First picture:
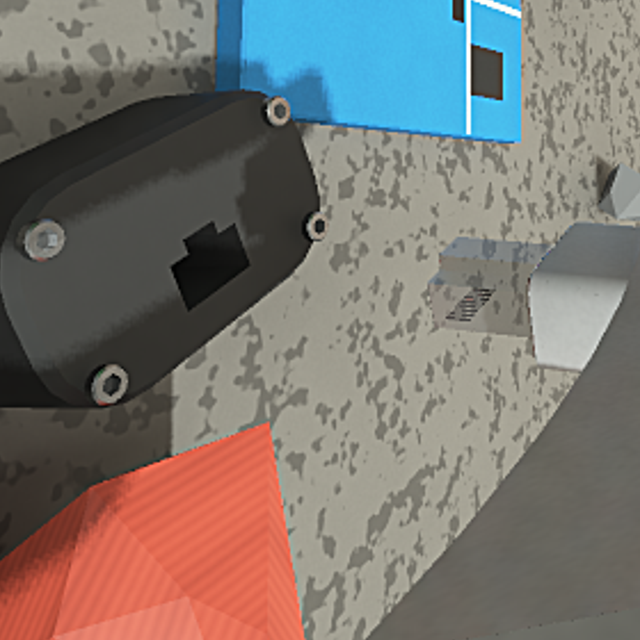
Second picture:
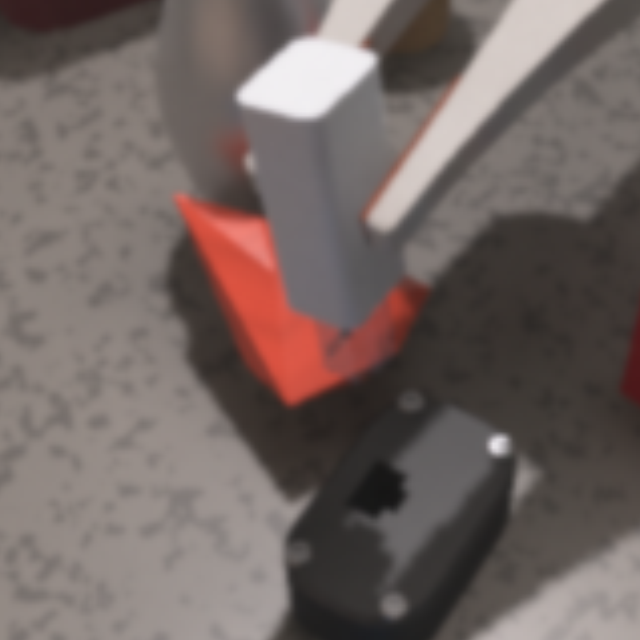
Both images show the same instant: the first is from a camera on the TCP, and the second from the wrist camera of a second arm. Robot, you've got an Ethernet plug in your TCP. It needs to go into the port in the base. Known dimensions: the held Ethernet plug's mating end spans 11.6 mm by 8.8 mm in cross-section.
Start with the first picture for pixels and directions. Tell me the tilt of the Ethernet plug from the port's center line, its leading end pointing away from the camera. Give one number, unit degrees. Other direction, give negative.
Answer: -4

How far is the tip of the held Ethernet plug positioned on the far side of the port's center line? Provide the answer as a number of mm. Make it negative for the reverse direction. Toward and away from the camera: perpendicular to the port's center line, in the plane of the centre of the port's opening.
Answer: 1.5

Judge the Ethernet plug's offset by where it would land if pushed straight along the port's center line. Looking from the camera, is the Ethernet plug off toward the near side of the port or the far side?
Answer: Far side

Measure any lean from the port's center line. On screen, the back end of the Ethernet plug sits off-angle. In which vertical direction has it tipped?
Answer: Down

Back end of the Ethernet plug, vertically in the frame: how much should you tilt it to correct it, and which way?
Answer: 6°, up

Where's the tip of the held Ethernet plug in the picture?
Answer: (452, 281)

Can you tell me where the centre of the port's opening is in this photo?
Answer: (212, 265)

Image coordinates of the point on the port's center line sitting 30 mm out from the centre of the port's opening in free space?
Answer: (393, 259)

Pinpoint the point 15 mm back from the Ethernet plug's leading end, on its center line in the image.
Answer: (556, 291)

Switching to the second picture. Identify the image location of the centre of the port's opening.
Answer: (377, 490)

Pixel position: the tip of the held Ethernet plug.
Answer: (359, 353)

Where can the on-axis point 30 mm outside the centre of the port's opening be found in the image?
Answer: (376, 393)

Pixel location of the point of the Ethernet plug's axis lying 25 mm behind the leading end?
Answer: (338, 241)

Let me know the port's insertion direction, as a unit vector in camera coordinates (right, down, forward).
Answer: [0.07, 0.49, 0.87]

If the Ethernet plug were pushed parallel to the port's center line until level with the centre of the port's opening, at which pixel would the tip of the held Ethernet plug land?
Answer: (362, 481)

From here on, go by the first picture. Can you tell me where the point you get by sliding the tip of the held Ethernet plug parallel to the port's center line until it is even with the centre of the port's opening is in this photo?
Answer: (219, 287)

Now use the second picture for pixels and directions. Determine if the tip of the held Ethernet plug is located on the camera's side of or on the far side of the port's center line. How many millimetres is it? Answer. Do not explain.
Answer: 2.1 mm to the far side
